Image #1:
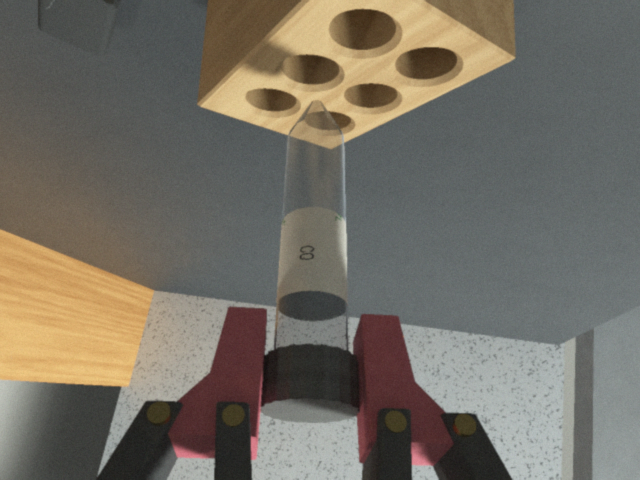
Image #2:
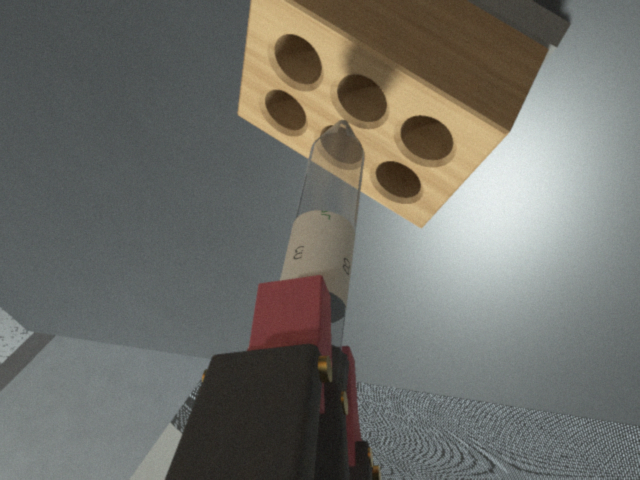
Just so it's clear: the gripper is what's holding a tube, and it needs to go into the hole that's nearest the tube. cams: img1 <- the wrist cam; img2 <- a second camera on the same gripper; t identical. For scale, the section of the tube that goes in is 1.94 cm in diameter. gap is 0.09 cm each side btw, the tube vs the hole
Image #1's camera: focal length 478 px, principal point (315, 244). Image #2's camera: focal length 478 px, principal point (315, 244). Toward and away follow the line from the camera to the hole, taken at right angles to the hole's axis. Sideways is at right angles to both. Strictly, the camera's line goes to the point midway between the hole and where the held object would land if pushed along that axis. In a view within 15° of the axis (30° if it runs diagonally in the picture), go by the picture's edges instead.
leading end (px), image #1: (316, 105)
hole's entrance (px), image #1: (310, 74)
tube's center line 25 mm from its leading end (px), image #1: (315, 156)
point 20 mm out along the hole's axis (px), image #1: (307, 125)
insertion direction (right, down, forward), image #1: [0.05, -0.98, 0.19]
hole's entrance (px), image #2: (359, 102)
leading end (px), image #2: (342, 125)
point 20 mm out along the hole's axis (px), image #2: (334, 134)
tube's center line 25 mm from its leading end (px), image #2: (334, 169)
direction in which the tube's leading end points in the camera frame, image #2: [0.14, -0.77, 0.62]
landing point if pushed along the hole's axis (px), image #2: (355, 108)
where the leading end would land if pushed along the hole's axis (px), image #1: (318, 78)
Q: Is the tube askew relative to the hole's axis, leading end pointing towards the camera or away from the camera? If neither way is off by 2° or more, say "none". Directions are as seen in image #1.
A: away
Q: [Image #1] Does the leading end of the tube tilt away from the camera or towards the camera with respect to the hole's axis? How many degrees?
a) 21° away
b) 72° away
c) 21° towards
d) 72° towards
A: a
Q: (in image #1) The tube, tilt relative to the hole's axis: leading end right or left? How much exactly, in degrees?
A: 1° left
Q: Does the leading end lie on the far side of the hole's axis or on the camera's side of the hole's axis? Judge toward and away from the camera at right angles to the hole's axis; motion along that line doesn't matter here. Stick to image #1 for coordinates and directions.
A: far side
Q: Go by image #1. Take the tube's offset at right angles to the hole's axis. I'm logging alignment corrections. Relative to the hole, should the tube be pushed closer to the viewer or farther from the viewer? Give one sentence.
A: It should be pushed closer to the viewer.
